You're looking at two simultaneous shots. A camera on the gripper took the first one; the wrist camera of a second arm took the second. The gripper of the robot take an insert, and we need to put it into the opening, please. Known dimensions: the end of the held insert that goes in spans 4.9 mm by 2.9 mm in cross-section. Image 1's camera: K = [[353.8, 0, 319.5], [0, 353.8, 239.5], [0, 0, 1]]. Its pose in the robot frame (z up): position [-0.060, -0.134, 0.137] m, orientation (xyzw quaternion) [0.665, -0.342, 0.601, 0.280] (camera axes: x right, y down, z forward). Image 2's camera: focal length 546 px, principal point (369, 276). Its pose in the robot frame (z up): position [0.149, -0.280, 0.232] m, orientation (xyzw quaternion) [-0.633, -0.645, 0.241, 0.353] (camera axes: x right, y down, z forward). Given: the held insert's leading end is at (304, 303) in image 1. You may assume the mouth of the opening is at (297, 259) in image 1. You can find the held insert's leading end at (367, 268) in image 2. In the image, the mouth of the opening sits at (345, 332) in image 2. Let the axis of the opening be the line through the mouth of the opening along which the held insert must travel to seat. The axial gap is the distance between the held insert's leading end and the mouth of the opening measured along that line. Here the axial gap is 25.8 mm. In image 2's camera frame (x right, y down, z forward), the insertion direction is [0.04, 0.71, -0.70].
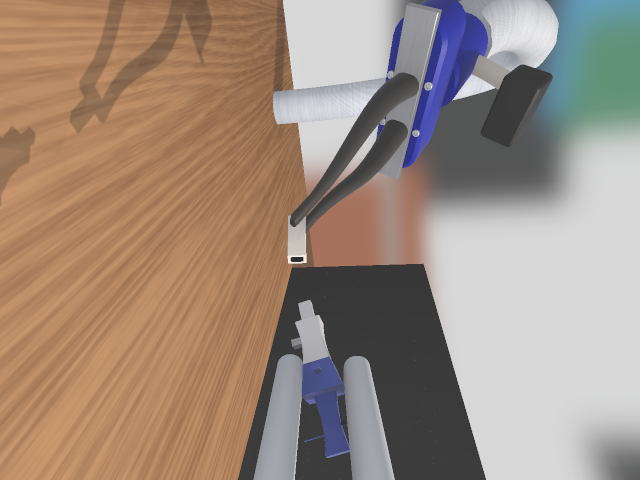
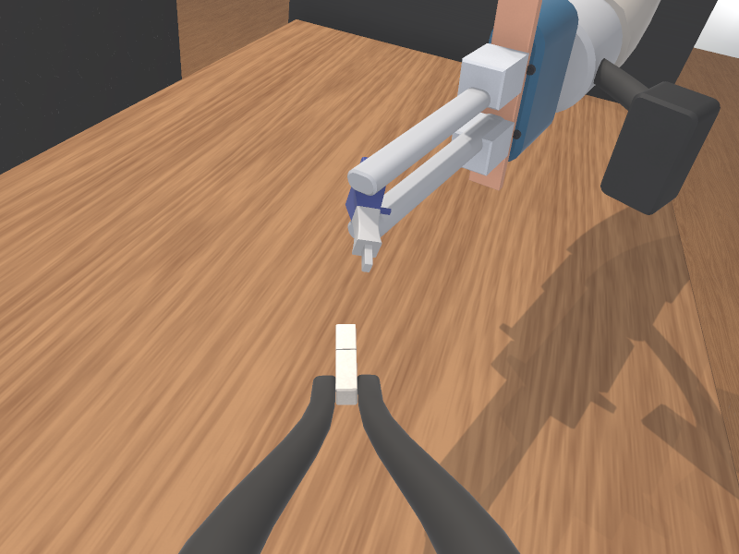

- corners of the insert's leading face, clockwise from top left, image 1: (297, 303), (310, 299), (311, 302), (299, 306)
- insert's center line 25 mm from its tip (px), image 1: (319, 367)
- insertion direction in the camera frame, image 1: [-0.04, -0.79, 0.62]
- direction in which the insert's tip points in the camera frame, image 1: [-0.22, -0.76, 0.61]
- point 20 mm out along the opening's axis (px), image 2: (345, 286)
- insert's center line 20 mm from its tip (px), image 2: (366, 223)
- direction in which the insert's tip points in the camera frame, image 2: [0.02, 0.82, -0.57]
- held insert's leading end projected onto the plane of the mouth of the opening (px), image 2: (370, 325)
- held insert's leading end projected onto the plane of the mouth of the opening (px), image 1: (303, 249)
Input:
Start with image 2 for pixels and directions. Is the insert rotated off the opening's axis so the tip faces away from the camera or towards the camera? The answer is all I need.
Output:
away
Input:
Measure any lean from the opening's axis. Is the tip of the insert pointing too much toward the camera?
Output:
No
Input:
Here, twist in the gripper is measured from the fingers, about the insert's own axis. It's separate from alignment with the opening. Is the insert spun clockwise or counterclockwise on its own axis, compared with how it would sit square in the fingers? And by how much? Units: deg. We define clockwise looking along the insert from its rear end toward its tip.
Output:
13 deg counterclockwise
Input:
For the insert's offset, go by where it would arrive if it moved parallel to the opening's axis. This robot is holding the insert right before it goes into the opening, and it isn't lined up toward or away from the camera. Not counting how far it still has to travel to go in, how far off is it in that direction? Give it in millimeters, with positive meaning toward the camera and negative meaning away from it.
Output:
+3.0 mm
